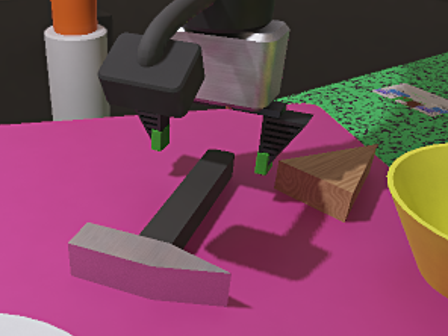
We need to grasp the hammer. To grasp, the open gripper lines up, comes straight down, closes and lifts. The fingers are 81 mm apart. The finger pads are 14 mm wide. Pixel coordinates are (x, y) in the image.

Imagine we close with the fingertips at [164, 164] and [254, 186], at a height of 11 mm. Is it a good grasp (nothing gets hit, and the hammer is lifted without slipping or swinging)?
No
